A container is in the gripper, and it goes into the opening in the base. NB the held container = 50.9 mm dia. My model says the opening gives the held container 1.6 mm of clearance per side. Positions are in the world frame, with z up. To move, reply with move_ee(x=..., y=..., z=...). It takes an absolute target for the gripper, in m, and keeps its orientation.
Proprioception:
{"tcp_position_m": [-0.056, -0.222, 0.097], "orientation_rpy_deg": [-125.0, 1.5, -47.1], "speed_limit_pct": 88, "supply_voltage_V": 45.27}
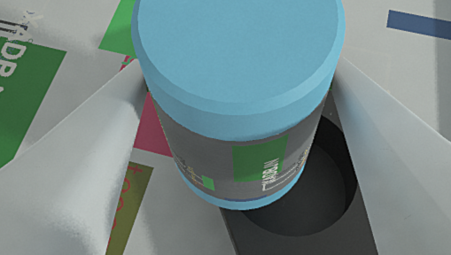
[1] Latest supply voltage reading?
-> 45.27 V

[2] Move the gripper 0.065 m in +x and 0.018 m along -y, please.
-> move_ee(x=0.009, y=-0.240, z=0.097)
